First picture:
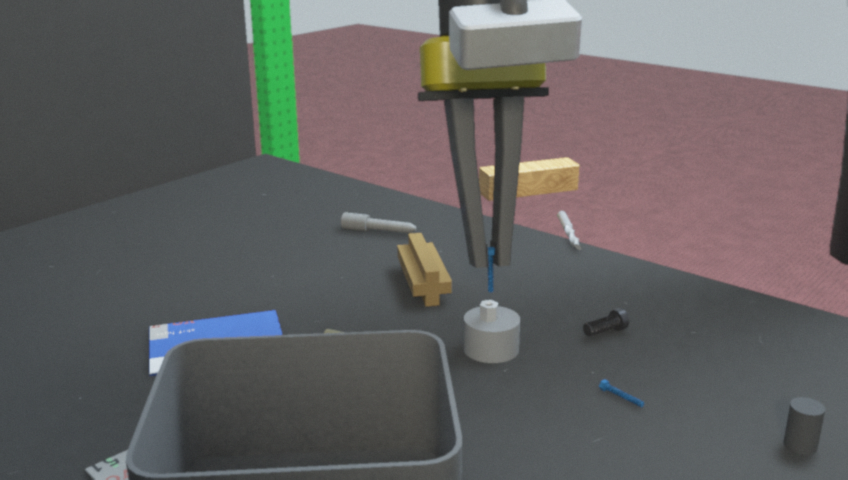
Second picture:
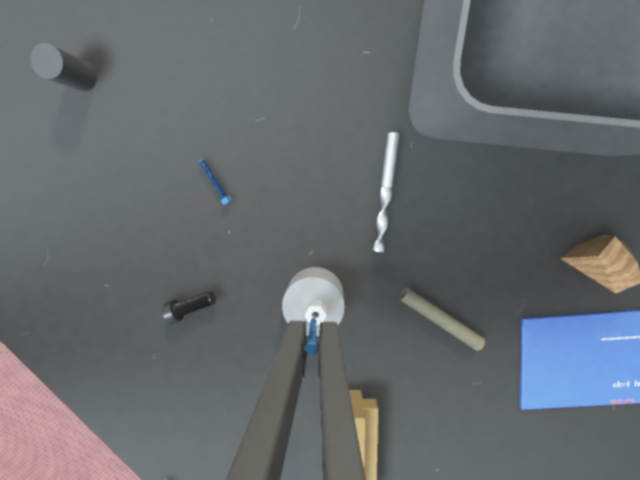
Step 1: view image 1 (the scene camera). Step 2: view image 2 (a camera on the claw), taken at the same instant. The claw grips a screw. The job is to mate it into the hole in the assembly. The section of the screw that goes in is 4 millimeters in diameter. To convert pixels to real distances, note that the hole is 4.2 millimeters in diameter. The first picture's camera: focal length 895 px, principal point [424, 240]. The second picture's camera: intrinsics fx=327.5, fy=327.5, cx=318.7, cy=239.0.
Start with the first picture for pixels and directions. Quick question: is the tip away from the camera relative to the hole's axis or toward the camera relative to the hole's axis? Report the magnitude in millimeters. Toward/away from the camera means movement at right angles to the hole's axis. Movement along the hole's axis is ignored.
toward, 1.0 mm

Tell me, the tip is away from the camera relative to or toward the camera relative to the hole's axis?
toward

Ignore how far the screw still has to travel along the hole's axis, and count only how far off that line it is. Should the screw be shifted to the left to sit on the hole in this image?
Yes

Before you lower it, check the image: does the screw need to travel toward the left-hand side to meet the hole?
Yes

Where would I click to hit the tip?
[490, 291]

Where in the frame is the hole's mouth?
[489, 304]

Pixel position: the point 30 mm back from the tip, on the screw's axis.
[490, 250]

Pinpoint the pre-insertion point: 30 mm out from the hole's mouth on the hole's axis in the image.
[490, 263]

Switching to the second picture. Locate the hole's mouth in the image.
[315, 315]

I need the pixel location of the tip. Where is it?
[313, 320]

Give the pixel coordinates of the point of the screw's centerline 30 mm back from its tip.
[311, 347]

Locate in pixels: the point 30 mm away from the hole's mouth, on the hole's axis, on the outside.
[312, 339]

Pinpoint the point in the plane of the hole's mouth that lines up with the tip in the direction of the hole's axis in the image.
[314, 313]

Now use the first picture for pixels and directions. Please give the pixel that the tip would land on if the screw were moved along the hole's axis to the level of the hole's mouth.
[490, 304]
